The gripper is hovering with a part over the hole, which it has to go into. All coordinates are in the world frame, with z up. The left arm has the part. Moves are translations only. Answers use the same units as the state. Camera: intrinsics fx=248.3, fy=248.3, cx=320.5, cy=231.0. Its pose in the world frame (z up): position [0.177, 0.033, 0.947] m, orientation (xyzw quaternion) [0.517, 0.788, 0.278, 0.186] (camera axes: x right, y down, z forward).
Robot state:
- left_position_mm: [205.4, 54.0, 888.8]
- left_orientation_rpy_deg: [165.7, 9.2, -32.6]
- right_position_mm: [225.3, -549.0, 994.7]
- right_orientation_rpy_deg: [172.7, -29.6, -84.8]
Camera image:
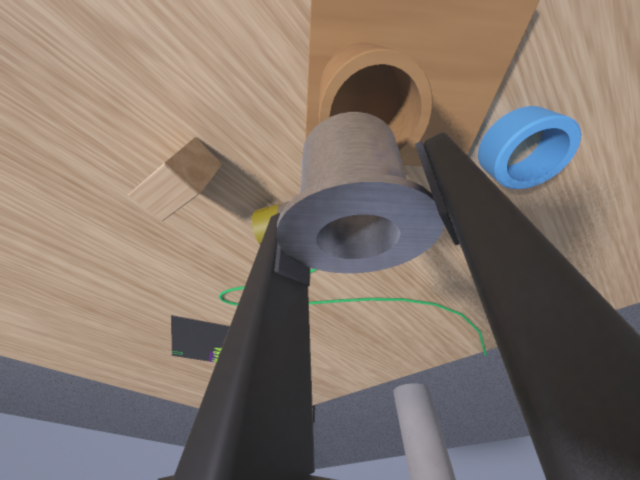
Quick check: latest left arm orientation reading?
[165.7, 9.2, -32.6]
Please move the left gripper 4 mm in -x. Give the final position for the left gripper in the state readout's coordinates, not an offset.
[201.4, 54.0, 888.8]
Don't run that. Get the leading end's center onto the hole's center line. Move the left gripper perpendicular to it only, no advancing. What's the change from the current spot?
[-10.8, 4.5, 0.0]
